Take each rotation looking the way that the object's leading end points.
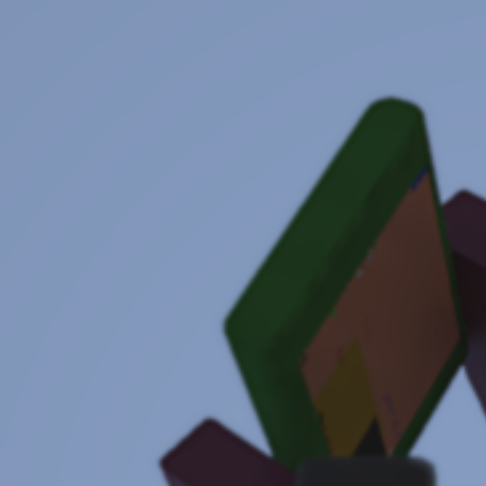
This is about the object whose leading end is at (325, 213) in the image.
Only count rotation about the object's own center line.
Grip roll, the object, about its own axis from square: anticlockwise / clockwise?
clockwise
